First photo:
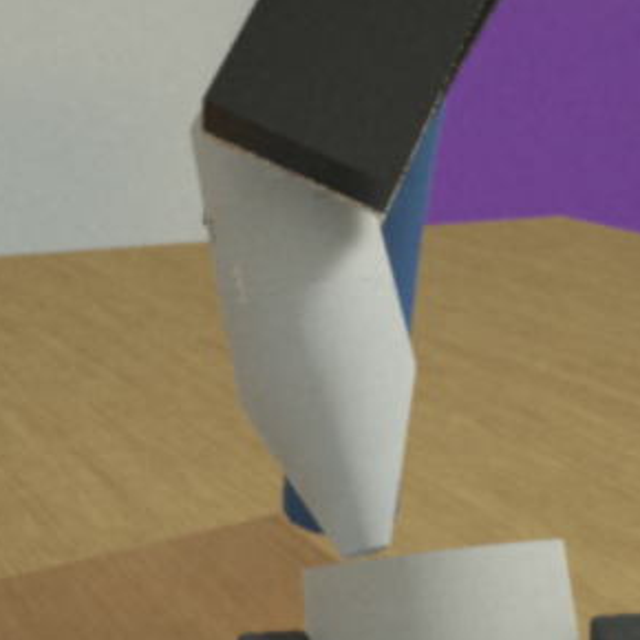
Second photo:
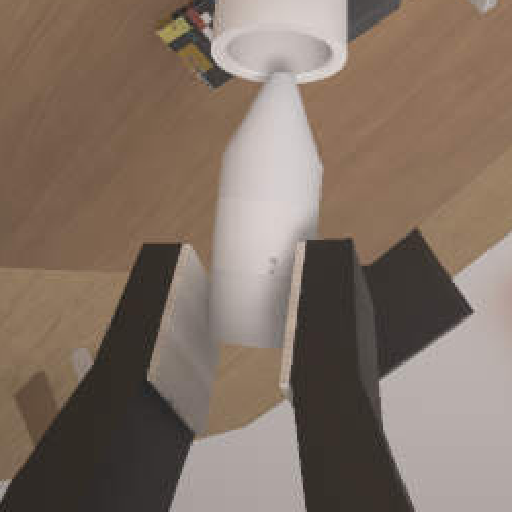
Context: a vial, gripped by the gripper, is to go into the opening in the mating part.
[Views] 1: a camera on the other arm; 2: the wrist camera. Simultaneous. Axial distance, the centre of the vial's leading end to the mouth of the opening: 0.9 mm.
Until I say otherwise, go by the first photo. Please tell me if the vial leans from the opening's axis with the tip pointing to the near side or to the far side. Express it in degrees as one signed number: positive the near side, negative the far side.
6
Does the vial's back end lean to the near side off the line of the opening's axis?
No
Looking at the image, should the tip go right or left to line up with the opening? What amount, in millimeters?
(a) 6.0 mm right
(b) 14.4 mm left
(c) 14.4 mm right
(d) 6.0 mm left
a
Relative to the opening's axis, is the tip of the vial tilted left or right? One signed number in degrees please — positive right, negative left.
8
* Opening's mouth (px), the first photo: (432, 555)
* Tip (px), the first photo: (365, 552)
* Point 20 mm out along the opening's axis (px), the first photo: (406, 341)
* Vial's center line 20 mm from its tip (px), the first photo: (320, 349)
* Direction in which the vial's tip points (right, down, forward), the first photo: [0.23, 0.85, -0.47]
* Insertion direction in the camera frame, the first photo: [0.11, 0.92, -0.38]
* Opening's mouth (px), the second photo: (278, 56)
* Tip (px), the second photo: (282, 75)
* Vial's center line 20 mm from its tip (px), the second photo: (270, 185)
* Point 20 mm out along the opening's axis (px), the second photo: (275, 167)
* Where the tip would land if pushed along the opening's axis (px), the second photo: (282, 70)
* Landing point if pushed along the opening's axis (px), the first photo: (367, 563)
